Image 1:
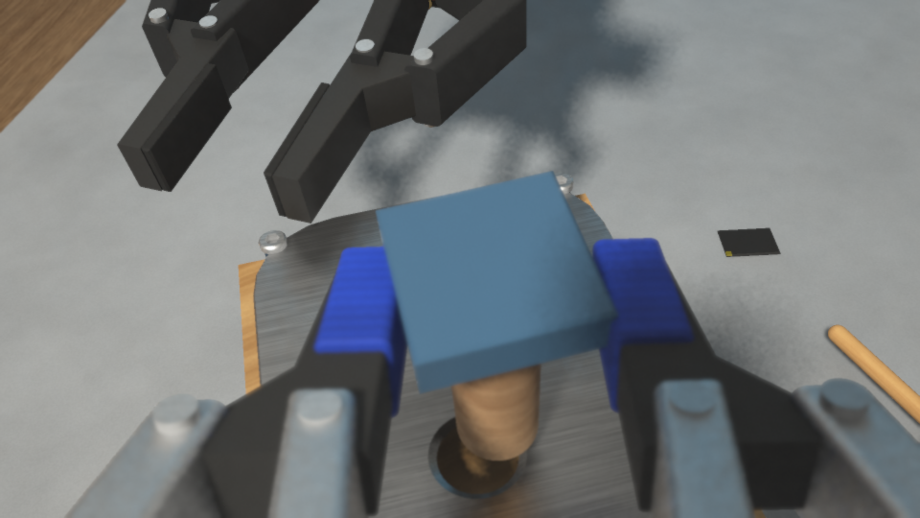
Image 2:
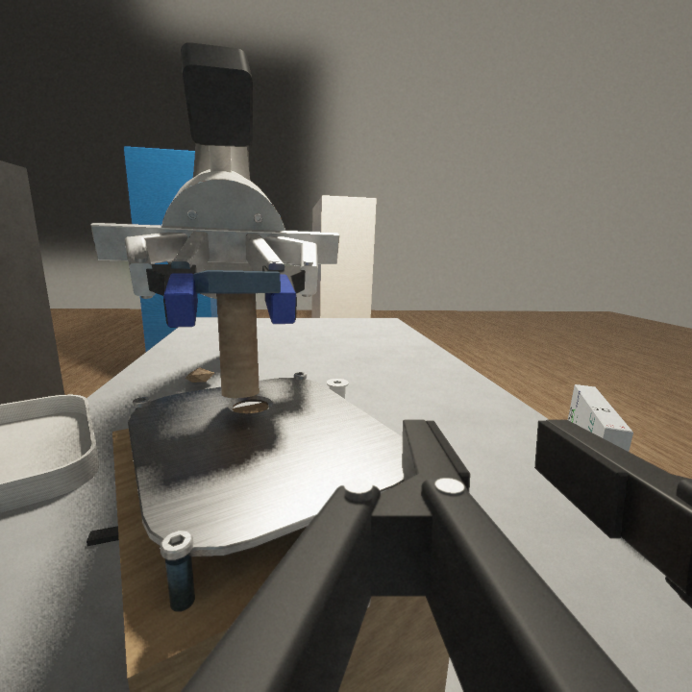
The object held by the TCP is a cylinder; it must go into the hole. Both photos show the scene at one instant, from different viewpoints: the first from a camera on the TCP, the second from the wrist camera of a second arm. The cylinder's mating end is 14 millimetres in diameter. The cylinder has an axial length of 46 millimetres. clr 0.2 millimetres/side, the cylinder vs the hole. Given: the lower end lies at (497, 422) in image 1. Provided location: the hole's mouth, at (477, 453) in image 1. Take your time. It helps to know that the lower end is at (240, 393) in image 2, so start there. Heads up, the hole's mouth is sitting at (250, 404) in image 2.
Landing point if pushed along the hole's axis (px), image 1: (498, 441)
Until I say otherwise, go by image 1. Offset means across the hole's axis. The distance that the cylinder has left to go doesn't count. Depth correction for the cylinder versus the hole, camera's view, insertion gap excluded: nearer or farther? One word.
nearer
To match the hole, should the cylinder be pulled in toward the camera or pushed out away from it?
Pulled in
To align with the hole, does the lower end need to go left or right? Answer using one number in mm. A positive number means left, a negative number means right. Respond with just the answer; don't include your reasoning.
3.8
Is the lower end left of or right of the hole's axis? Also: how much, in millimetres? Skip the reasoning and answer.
Right, 3.8 mm
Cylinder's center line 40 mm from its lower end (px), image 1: (490, 283)
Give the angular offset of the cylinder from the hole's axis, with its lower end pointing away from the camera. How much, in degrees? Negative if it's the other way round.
7.0
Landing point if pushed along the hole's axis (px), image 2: (241, 407)
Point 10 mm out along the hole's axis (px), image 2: (249, 380)
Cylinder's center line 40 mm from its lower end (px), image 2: (235, 287)
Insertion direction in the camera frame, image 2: [-0.03, 0.97, 0.26]
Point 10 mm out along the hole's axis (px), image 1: (474, 421)
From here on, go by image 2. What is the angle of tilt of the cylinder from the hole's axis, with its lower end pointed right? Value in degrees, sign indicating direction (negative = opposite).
0.3
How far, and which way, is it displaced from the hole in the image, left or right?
3.6 mm left
